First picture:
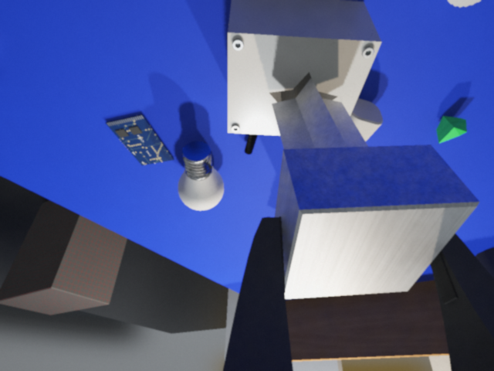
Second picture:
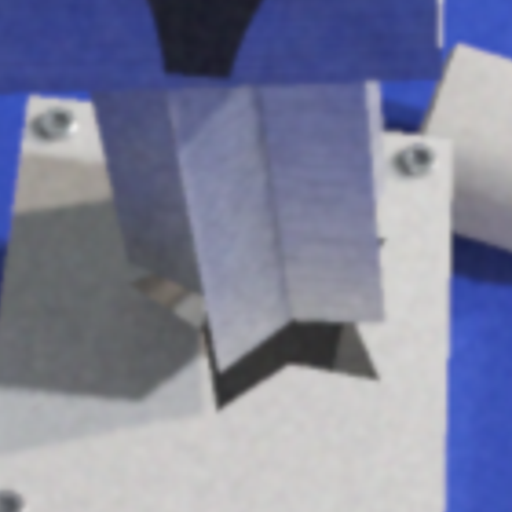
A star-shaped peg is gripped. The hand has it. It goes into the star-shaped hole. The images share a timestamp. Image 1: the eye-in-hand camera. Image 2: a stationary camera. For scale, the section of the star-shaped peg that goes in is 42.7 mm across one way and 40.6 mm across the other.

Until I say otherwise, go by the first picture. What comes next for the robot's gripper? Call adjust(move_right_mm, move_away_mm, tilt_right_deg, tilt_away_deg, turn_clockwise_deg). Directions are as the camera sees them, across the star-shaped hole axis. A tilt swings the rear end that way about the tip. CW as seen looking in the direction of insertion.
adjust(-1.5, 0.5, -8, 8, 2)

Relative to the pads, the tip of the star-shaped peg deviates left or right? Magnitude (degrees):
5° left
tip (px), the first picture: [305, 113]
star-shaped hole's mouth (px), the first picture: [301, 103]
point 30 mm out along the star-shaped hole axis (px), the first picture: [305, 137]
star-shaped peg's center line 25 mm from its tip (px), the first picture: [314, 136]
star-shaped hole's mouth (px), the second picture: [270, 297]
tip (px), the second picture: [270, 257]
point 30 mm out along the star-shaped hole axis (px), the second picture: [287, 196]
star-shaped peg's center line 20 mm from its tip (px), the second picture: [258, 177]
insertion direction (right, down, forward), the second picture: [-0.08, 0.52, 0.85]
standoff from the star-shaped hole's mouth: 9.9 mm
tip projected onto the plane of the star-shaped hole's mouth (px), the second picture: [264, 289]
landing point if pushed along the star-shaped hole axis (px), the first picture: [303, 102]

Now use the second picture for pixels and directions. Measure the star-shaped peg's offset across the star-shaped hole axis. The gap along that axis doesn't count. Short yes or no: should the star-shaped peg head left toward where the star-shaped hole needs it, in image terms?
No

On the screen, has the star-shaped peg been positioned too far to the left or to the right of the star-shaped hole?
It has been positioned too far to the left.

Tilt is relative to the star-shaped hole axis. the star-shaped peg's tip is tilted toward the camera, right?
yes

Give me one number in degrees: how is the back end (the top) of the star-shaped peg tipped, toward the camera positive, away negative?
-4°
